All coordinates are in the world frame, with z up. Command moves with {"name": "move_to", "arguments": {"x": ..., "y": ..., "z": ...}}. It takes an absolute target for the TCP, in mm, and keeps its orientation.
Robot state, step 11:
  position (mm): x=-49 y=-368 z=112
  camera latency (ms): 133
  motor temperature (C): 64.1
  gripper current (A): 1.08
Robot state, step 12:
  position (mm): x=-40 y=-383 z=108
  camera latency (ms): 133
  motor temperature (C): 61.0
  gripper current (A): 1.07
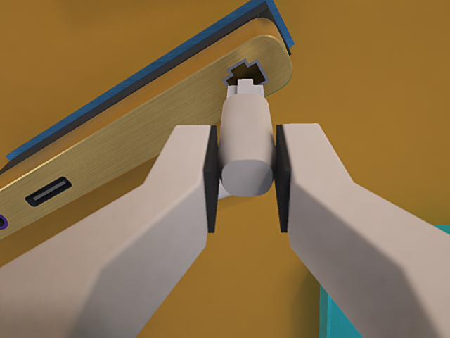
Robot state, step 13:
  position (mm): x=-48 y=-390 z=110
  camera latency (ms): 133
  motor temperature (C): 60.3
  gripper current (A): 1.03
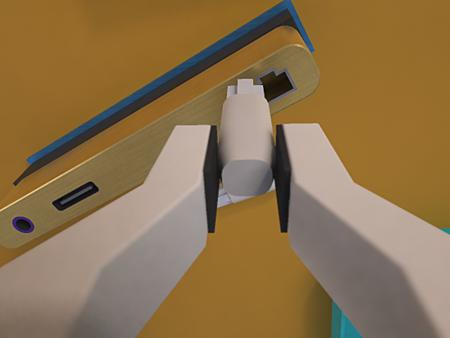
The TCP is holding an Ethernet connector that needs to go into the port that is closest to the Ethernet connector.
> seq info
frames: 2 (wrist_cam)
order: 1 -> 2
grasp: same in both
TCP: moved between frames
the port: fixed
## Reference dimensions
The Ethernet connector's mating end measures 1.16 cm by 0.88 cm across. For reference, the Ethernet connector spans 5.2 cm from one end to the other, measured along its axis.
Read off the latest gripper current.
1.03 A
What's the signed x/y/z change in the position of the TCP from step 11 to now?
x=1 y=-22 z=-2
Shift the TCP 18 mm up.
{"name": "move_to", "arguments": {"x": -48, "y": -390, "z": 128}}
